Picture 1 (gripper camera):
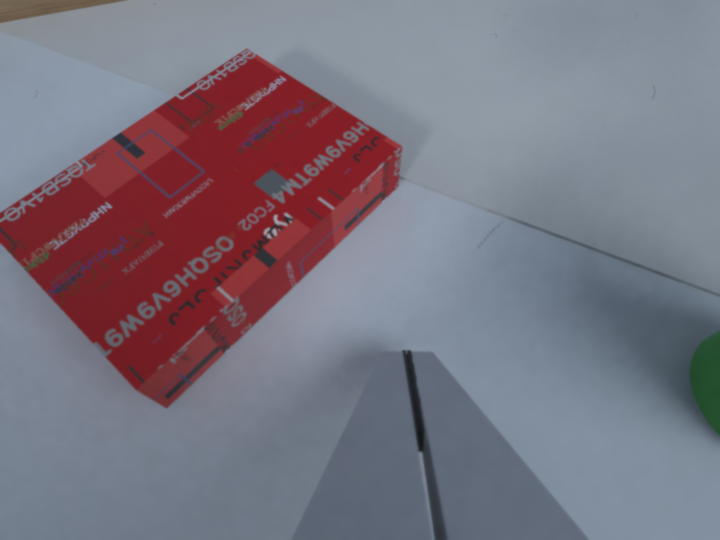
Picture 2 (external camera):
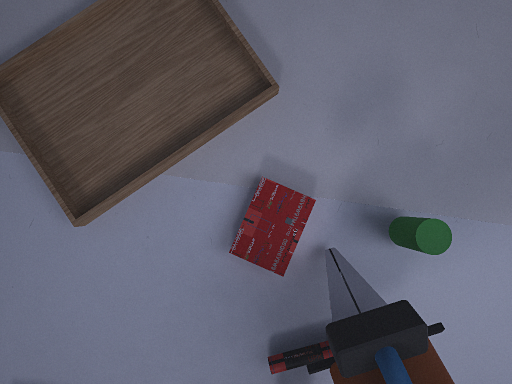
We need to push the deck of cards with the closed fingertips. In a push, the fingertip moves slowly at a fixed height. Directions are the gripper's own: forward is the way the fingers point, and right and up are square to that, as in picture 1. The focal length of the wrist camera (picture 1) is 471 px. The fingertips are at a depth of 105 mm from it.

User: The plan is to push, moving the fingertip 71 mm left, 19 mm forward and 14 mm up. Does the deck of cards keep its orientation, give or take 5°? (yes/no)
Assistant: no
